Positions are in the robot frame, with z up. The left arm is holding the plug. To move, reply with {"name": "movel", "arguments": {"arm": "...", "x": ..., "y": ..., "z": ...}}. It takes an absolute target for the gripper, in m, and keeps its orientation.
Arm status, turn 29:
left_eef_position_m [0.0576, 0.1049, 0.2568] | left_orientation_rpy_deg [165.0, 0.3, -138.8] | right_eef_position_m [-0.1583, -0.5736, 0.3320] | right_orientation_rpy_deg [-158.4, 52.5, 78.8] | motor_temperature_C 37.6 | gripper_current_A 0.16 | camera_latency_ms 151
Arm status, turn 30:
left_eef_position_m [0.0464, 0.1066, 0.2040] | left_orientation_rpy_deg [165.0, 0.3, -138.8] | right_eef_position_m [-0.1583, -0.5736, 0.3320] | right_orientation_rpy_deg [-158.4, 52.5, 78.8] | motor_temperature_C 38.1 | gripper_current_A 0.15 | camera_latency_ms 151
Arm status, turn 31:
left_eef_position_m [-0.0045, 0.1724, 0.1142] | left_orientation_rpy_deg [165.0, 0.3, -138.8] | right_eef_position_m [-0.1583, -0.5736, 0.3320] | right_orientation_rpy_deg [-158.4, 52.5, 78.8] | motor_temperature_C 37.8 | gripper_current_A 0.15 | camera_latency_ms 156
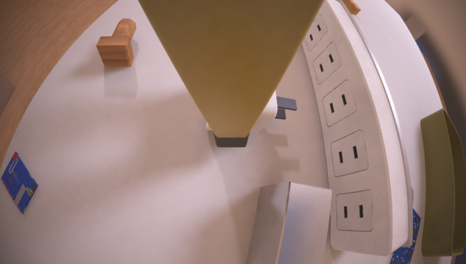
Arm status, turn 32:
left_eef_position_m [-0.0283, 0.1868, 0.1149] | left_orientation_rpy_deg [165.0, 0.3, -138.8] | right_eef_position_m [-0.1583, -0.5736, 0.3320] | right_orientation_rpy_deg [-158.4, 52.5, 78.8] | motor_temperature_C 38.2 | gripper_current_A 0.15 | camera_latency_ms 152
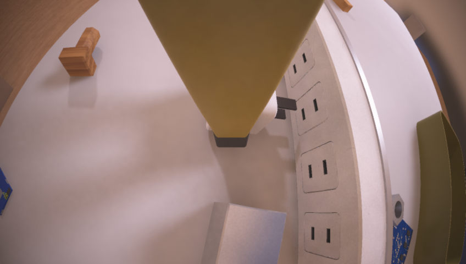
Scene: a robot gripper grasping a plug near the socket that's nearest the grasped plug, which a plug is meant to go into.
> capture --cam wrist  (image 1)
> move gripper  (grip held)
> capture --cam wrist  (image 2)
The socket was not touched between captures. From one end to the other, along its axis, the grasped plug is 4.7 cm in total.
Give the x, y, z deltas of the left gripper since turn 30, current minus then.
[-0.0747, 0.0802, -0.0891]

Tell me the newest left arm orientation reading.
[165.0, 0.3, -138.8]

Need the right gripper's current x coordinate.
-0.1583
